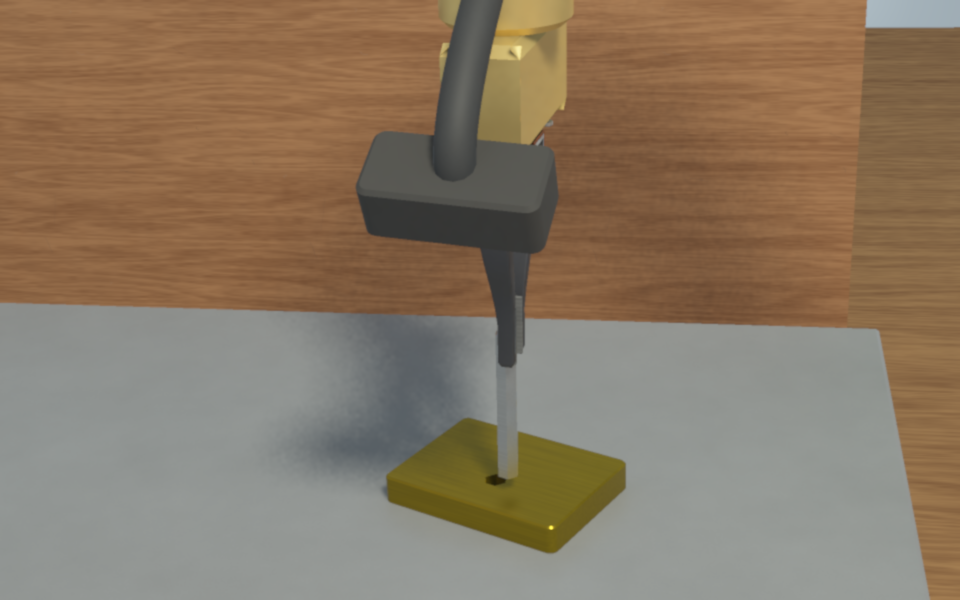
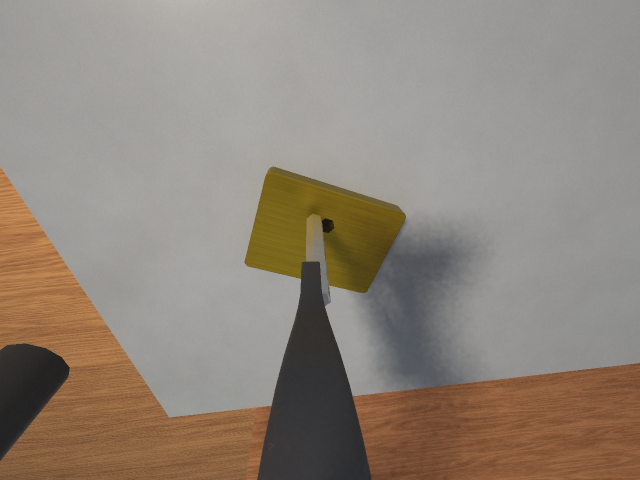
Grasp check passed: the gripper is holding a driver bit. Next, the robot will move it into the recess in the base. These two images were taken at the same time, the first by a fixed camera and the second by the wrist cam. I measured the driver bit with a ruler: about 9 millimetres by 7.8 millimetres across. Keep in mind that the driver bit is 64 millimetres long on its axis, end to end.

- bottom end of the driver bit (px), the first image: (508, 474)
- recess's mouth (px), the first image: (495, 479)
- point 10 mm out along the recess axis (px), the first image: (494, 458)
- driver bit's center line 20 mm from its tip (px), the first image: (507, 431)
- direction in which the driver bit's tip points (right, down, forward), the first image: [0.02, 0.92, 0.40]
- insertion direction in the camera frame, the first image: [0.04, 0.92, 0.39]
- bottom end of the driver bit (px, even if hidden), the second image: (314, 220)
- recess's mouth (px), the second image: (326, 225)
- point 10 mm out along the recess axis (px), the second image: (328, 233)
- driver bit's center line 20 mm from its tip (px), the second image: (315, 238)
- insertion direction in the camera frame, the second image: [-0.06, -0.48, 0.87]
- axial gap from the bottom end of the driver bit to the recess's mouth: 7.0 mm
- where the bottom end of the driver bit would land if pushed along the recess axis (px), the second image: (313, 215)
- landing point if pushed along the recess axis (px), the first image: (508, 489)
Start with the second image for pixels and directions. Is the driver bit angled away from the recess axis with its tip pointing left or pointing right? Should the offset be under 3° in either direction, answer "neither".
neither
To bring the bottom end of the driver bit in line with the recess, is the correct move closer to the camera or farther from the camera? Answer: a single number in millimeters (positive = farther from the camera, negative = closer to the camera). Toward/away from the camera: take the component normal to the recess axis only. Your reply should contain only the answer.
7.5
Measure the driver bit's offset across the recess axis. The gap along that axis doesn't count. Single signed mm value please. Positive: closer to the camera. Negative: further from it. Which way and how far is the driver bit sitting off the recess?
7.5
